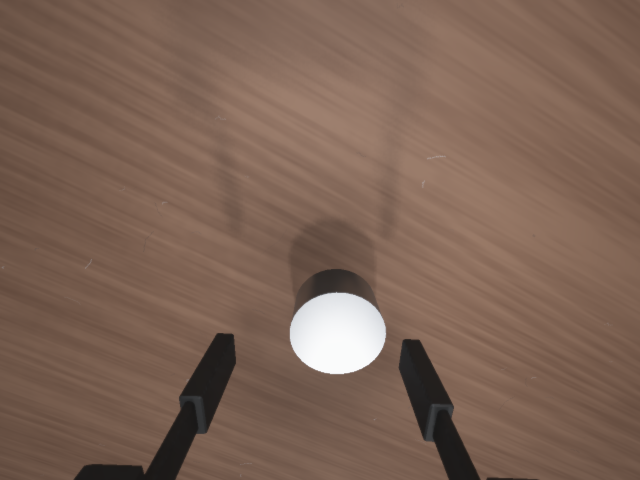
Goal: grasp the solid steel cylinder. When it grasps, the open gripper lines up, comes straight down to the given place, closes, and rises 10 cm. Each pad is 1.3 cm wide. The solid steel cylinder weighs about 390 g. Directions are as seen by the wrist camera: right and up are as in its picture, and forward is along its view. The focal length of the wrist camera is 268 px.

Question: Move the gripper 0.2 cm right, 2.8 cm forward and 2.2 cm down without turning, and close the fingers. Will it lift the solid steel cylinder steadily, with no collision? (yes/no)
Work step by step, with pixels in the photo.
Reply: Open fingertips: (255, 368) and (388, 373)
Their height above the table: 2.4 cm
Way in: clear.
The fingers overlap it by 0.3 cm from their tips.
They only catch its edge, so the first finger pushes it aside.
Answer: no

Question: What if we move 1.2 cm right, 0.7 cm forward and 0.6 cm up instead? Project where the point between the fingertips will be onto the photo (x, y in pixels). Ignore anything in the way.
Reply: (343, 331)

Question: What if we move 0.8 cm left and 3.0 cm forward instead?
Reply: (304, 328)

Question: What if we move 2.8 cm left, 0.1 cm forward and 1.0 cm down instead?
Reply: (254, 372)

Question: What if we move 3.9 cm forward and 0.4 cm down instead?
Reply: (318, 330)

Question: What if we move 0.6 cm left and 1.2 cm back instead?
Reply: (300, 363)

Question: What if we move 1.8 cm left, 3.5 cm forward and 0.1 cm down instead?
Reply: (286, 328)

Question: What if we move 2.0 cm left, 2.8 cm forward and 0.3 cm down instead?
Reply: (280, 335)
